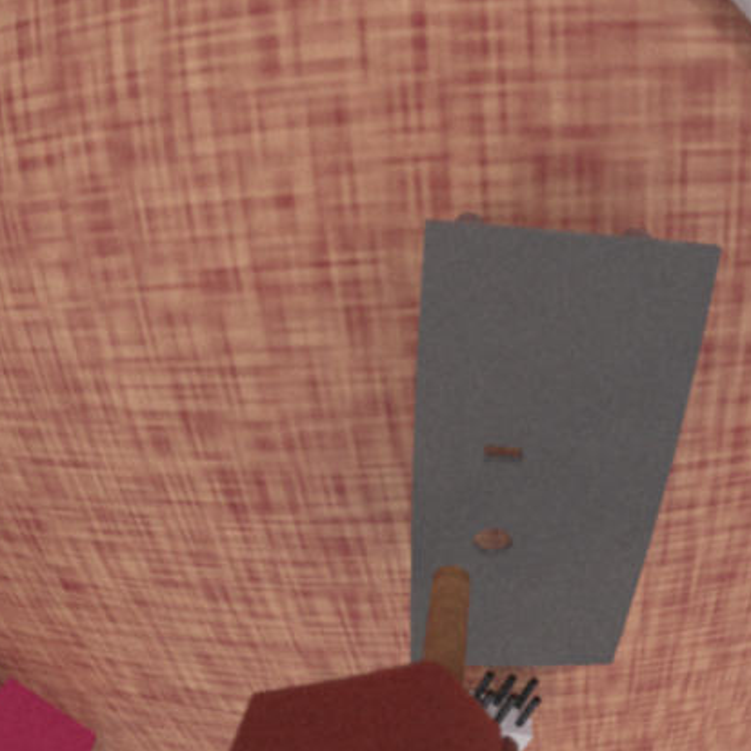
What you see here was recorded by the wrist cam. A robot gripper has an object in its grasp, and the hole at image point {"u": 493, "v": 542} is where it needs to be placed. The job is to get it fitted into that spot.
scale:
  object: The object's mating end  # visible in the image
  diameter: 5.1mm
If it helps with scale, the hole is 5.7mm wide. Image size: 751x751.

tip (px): (451, 578)
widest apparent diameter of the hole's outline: 39 px
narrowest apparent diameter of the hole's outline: 28 px
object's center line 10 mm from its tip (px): (446, 632)
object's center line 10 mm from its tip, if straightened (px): (451, 634)
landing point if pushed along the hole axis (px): (452, 540)

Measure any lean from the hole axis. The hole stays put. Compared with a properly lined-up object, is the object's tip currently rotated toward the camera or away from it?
The tip is rotated 2° away from the camera.

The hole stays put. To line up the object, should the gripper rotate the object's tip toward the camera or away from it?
Rotate the tip 2° toward the camera.

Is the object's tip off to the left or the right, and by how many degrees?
The right, 3°

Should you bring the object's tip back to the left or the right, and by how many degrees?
The left, 3°
